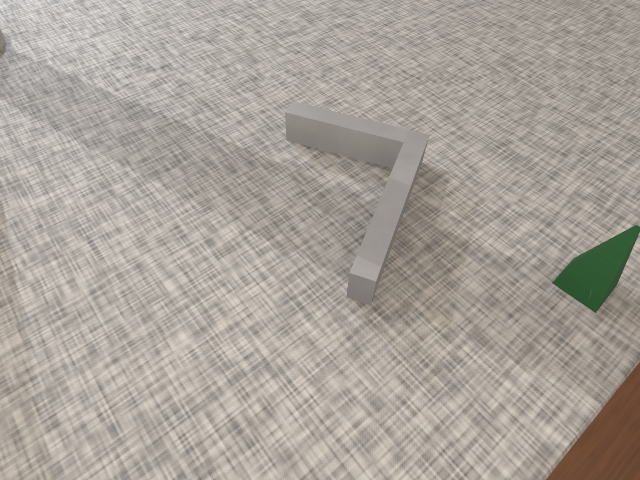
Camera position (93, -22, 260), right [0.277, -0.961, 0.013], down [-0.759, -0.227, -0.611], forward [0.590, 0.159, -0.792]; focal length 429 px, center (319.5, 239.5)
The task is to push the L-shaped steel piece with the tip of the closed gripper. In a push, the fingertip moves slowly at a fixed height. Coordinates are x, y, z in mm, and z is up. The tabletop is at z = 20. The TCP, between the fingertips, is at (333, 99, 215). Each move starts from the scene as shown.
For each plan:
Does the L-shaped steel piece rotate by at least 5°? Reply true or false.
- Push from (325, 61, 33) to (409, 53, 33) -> true
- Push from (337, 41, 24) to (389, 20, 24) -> true
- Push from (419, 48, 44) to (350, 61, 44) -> true
